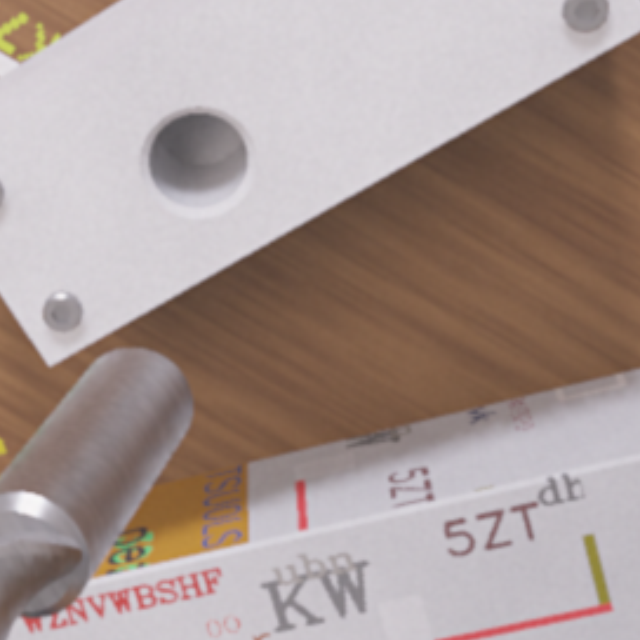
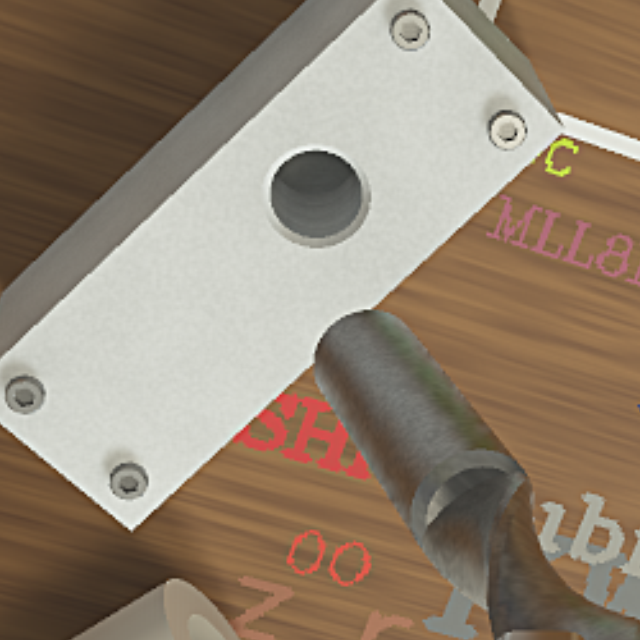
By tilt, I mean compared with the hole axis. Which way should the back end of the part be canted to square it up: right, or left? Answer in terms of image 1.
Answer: It should be canted right.

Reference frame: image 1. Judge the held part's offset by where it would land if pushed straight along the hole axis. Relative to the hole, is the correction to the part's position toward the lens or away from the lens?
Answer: Toward the lens

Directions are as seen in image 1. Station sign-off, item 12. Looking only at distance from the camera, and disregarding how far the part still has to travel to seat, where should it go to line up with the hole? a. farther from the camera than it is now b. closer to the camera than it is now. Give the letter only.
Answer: b

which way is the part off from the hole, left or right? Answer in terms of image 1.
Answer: left
